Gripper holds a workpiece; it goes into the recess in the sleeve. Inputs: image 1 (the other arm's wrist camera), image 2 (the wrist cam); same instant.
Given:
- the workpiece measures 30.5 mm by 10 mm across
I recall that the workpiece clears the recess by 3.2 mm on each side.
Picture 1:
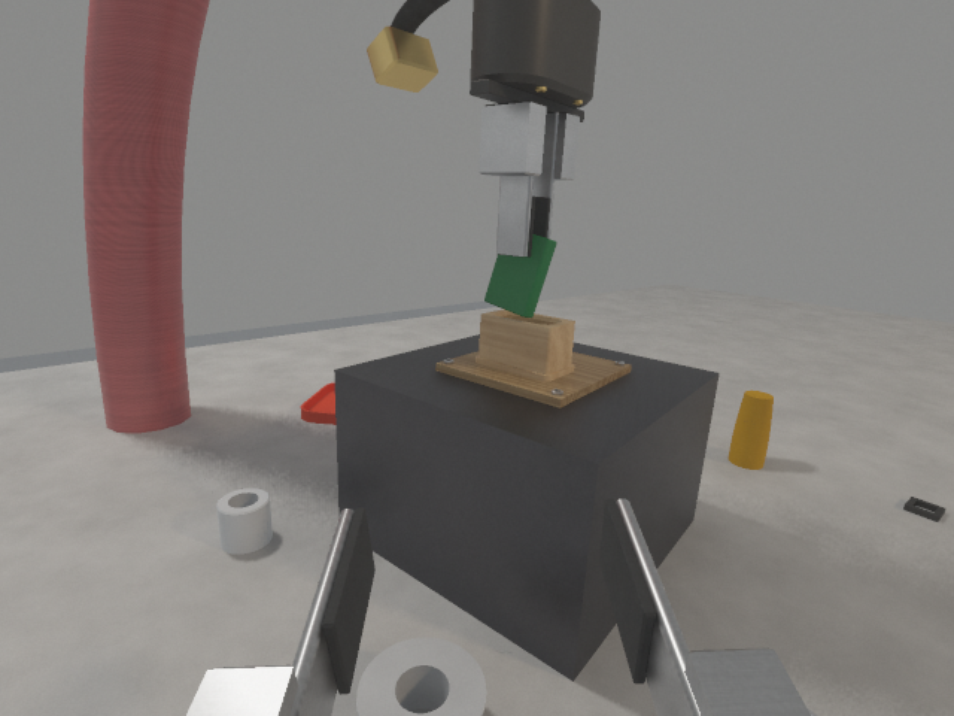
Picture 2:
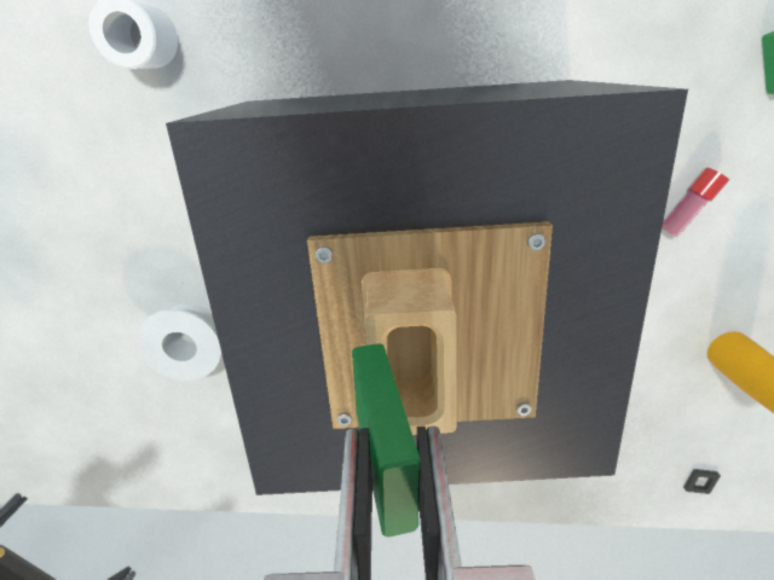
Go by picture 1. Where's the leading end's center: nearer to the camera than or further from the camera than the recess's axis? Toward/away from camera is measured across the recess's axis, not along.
Nearer

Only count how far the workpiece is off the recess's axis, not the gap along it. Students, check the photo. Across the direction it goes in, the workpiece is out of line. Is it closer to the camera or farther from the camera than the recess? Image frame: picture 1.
Closer

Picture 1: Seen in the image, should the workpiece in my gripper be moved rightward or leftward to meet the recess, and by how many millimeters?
Rightward, 11.5 mm

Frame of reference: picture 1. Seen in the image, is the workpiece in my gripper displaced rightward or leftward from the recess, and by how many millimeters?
Leftward, 11.5 mm

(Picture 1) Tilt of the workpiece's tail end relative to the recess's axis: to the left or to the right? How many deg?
Right, 13.9 degrees

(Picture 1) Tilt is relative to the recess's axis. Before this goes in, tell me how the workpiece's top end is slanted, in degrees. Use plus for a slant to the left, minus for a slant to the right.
-13.9°

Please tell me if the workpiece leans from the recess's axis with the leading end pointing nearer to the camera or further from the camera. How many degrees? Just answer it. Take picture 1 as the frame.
Nearer, 3.7 degrees
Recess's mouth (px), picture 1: (527, 317)
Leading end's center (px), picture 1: (507, 309)
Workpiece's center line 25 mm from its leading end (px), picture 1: (521, 266)
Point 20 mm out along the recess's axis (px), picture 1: (529, 283)
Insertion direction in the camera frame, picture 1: [-0.04, 0.96, 0.27]
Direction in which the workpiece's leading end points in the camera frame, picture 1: [-0.29, 0.93, 0.22]
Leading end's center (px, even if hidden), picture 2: (369, 379)
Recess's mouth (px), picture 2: (413, 377)
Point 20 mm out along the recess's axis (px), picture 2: (417, 417)
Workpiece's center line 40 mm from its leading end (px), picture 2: (397, 490)
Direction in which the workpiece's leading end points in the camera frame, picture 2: [-0.21, -0.55, 0.81]
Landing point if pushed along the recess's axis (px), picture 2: (369, 369)
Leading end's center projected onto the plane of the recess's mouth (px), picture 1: (507, 319)

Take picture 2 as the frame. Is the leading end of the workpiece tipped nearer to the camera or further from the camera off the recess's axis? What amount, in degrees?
Nearer, 9.3 degrees
